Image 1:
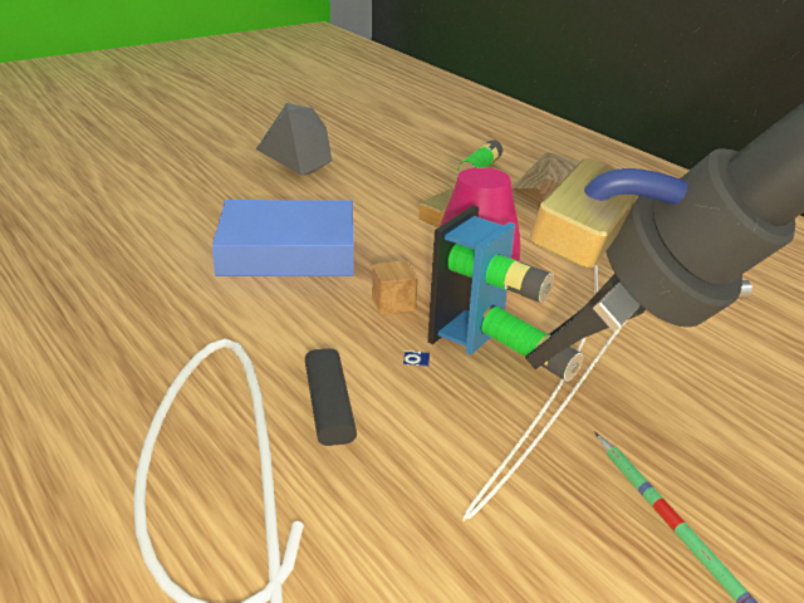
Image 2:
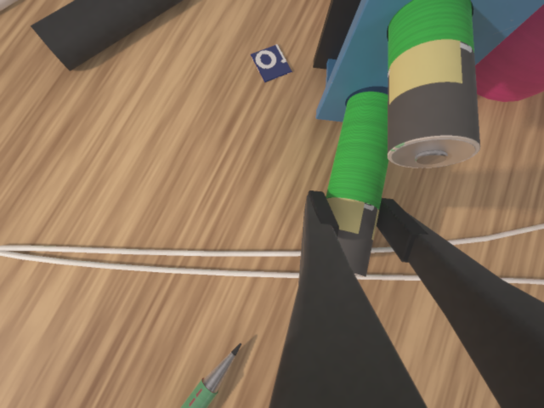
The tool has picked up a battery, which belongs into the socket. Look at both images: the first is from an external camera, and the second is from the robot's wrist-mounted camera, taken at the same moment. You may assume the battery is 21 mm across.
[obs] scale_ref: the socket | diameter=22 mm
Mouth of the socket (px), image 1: [488, 319]
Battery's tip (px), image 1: [491, 319]
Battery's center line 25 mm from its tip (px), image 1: [519, 336]
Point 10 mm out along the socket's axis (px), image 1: [501, 324]
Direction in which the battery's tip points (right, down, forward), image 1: [-0.71, -0.43, 0.56]
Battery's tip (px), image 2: [372, 105]
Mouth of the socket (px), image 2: [371, 102]
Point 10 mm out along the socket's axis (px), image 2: [371, 123]
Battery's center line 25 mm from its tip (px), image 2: [360, 160]
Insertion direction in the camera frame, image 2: [0.09, -0.97, 0.21]
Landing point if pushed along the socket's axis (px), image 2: [372, 102]
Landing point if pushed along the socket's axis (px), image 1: [489, 319]
